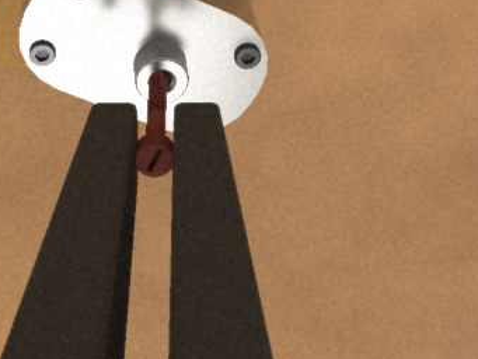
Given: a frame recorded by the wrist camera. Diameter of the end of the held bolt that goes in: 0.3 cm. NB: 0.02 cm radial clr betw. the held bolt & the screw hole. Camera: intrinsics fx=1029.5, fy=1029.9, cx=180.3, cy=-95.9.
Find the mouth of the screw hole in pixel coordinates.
[162, 82]
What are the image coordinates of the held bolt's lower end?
[158, 79]
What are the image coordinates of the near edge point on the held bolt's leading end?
[157, 71]
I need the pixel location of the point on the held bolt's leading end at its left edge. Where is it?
[148, 80]
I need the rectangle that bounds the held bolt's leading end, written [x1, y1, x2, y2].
[148, 71, 167, 88]
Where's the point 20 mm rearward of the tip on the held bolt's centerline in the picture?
[155, 146]
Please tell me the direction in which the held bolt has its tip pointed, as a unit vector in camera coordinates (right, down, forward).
[0.00, -0.31, 0.95]
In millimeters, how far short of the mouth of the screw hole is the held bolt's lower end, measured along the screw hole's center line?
0.3 mm
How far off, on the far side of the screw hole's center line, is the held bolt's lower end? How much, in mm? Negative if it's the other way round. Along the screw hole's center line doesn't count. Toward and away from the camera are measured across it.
-0.8
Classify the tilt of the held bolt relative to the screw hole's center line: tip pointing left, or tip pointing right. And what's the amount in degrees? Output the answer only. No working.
right, 5°
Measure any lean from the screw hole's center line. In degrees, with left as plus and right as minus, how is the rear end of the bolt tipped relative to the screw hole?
+5°
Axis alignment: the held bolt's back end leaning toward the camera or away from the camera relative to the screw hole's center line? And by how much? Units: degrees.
toward, 7°
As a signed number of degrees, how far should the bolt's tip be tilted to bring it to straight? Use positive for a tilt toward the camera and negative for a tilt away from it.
+7°
